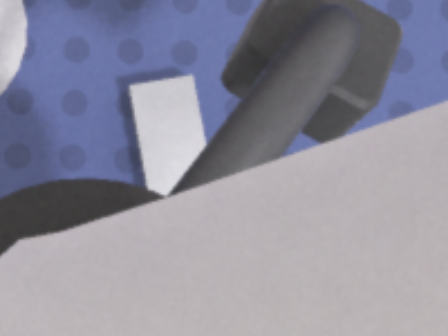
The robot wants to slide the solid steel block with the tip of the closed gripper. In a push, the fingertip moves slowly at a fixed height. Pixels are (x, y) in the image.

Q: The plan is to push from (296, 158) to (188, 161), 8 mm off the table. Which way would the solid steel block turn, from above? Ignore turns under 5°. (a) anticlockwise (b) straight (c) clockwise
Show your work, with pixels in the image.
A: In the image, it goes mostly left.
The center of mass is at (170, 142).
The push's line passes below the center of mass.
Pushing left, below the center of mass, turns it clockwise.
Answer: c
